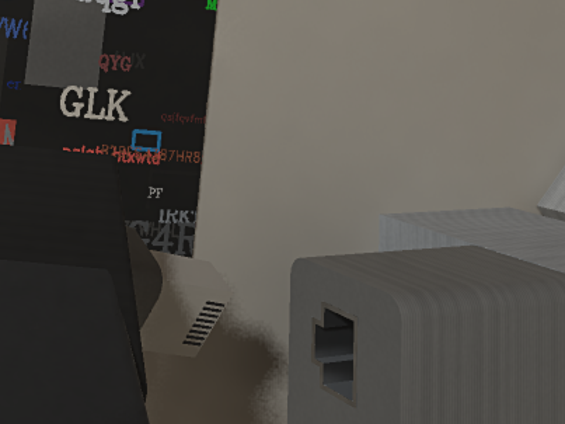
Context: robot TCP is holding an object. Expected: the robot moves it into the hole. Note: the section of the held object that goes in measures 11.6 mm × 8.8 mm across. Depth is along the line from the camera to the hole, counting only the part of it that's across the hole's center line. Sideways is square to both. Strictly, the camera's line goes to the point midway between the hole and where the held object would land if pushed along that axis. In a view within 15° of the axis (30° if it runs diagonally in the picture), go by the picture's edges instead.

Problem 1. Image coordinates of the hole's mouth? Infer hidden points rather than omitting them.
[338, 353]

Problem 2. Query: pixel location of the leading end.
[204, 309]

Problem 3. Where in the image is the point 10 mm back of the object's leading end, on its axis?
[151, 300]

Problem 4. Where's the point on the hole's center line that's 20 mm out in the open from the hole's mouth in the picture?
[233, 365]

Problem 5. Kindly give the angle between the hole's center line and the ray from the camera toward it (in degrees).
52 degrees

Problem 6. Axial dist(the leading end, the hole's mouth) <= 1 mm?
no

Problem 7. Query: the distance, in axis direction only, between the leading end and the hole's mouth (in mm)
28.8 mm

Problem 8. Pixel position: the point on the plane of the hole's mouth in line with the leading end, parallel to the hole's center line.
[361, 294]

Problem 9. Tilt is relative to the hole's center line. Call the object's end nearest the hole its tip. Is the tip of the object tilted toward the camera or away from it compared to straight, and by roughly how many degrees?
Away from the camera, 12°

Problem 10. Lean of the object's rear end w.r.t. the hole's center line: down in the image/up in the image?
up

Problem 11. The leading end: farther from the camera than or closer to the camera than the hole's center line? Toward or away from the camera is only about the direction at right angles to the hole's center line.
closer

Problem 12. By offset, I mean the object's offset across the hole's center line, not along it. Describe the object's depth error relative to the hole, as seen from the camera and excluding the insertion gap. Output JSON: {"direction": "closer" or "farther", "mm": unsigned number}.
{"direction": "closer", "mm": 8.5}

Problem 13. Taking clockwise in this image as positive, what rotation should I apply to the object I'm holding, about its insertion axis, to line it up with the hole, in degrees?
-25°

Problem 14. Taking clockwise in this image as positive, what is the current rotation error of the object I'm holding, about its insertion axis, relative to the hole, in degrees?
+25°
